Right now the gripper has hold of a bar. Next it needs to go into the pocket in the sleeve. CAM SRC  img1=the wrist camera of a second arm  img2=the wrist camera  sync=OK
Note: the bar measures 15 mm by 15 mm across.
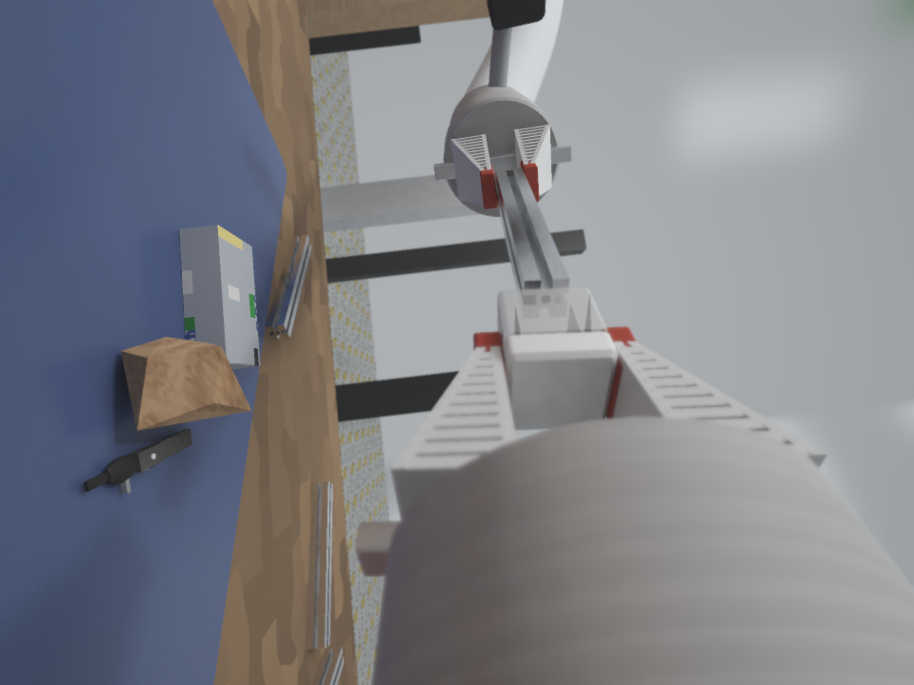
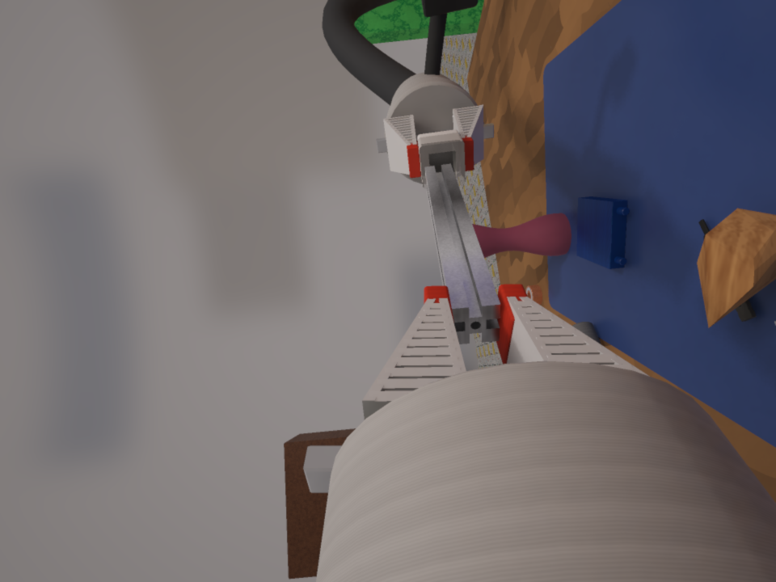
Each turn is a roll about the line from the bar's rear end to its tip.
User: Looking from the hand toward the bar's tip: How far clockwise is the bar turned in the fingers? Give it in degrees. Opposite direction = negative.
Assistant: -5

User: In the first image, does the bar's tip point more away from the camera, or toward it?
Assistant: toward
